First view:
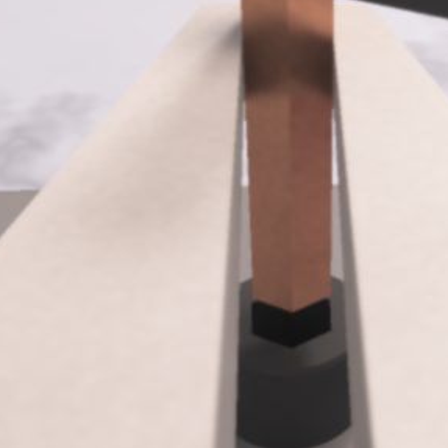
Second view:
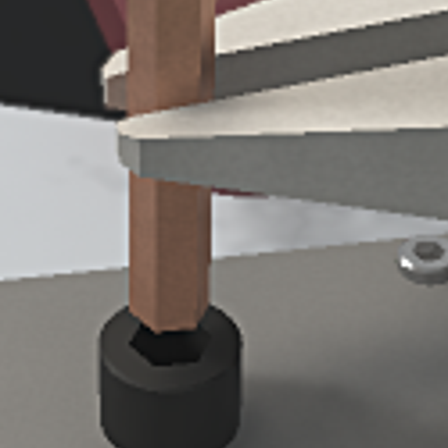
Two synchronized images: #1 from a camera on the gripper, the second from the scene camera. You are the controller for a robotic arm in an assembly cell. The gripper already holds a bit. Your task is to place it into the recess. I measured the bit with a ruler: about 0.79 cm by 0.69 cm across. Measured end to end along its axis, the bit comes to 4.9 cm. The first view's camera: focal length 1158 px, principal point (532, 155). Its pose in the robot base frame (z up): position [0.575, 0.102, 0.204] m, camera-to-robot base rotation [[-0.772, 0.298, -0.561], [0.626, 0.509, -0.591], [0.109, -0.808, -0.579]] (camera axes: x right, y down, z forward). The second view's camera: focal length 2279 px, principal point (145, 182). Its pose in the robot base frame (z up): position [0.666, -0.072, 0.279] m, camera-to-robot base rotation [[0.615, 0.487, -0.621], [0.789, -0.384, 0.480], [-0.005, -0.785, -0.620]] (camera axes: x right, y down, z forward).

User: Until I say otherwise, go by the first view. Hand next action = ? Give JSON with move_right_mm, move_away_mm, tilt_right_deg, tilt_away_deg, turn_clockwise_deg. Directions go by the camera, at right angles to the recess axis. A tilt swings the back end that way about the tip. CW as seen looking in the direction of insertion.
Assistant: {"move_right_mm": -0.1, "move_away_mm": -0.1, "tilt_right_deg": 0, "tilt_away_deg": 0, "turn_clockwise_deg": 0}
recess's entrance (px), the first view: (291, 316)
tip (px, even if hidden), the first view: (292, 285)
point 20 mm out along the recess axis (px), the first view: (288, 142)
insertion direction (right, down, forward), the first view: [-0.11, 0.81, 0.58]
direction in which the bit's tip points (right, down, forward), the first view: [-0.11, 0.81, 0.58]
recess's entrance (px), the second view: (170, 340)
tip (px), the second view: (169, 310)
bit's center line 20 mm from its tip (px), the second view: (170, 149)
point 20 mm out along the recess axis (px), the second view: (171, 182)
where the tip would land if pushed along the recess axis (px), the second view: (169, 339)
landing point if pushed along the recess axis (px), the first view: (292, 316)
